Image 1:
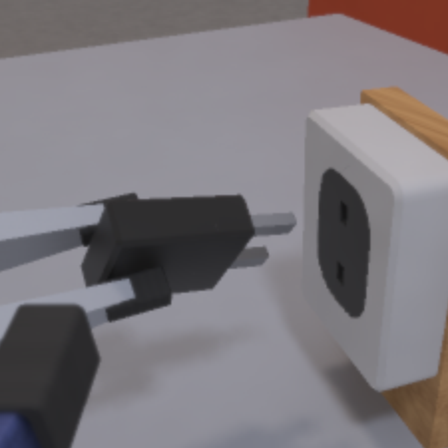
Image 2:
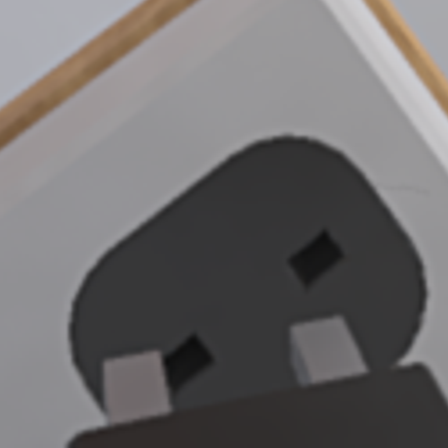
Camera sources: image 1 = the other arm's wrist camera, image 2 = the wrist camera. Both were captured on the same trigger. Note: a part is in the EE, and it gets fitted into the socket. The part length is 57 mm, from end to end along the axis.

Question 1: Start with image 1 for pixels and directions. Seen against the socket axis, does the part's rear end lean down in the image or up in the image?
Up
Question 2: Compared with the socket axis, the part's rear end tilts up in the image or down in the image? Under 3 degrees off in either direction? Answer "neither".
Up
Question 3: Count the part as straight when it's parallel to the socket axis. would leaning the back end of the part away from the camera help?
yes
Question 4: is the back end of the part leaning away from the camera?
no
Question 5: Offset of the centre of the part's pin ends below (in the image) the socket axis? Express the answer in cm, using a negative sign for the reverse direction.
-0.53
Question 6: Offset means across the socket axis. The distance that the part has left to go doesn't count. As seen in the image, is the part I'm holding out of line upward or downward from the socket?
upward
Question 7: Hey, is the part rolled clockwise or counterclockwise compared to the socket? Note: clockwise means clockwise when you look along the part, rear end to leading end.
Clockwise
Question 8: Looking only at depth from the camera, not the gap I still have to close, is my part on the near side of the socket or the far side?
It's on the far side.
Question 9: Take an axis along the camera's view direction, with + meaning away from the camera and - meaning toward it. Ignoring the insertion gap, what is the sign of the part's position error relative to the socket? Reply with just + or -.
+
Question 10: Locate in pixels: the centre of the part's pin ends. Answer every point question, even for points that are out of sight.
[278, 240]
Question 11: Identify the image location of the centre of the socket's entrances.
[341, 244]
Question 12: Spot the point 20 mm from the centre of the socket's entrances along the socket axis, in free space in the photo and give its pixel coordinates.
[283, 256]
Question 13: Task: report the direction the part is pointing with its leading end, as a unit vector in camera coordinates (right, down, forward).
[0.83, -0.14, 0.55]
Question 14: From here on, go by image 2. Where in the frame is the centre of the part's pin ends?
[225, 353]
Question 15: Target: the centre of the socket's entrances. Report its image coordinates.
[250, 312]
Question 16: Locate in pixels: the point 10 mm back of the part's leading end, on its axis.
[241, 410]
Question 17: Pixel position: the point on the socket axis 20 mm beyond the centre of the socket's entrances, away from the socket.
[250, 418]
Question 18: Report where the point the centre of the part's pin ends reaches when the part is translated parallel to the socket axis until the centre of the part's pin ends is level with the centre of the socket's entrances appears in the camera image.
[228, 260]
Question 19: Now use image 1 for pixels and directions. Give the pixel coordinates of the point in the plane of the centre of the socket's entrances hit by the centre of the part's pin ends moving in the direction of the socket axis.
[332, 229]
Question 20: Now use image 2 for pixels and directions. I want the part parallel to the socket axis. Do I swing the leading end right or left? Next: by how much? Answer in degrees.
Right, 11 degrees
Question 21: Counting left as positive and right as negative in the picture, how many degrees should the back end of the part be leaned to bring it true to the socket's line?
11°
